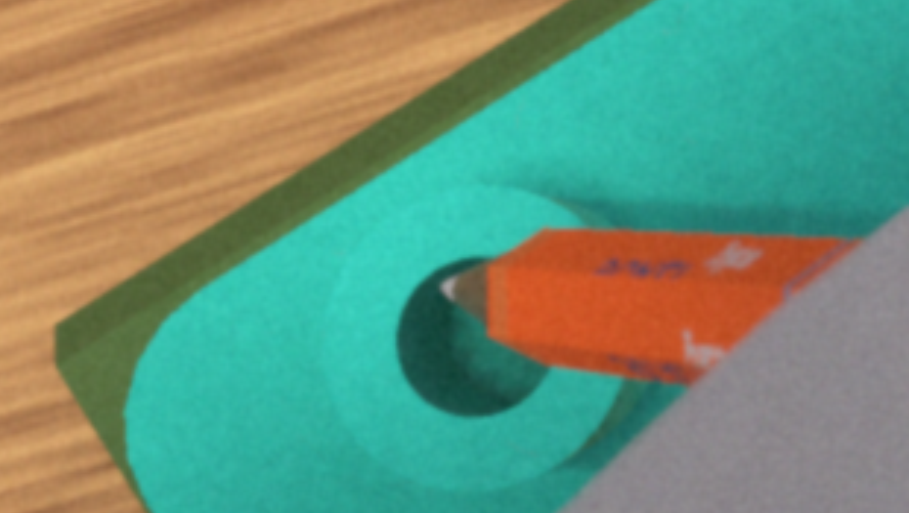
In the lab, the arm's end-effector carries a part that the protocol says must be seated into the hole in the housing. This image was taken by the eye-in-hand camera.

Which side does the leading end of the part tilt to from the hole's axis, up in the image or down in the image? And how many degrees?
2° up

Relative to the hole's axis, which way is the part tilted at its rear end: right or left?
right

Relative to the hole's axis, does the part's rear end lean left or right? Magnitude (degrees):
28° right

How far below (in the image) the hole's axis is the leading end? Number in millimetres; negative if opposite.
-3.6

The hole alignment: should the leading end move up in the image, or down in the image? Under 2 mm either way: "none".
down

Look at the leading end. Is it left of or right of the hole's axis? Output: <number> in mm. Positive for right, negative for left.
-0.8
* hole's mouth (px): (477, 336)
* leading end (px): (447, 287)
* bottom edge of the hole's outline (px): (473, 417)
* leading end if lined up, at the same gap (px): (456, 339)
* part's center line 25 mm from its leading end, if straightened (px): (383, 288)
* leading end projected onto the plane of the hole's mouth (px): (469, 287)
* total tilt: 29°
